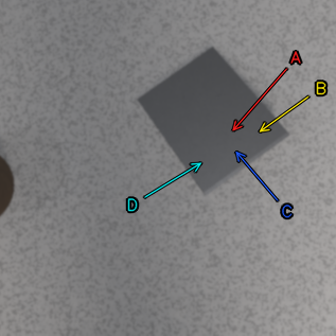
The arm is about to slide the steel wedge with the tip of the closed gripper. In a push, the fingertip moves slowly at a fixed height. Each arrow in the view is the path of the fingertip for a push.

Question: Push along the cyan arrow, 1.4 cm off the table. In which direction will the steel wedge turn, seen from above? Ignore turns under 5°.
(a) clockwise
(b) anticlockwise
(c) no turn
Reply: b
